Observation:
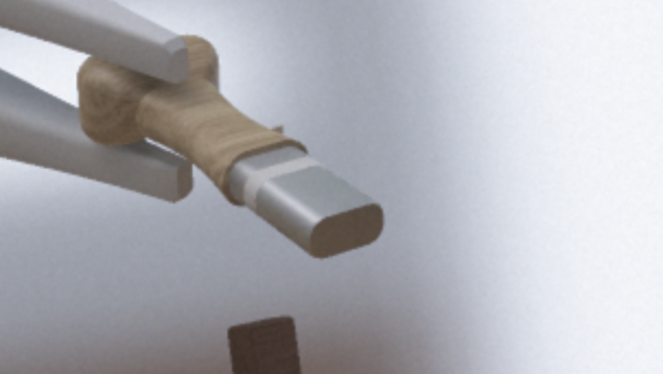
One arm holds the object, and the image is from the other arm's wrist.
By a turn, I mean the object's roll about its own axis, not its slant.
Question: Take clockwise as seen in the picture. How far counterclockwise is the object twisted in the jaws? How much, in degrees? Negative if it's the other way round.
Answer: 0
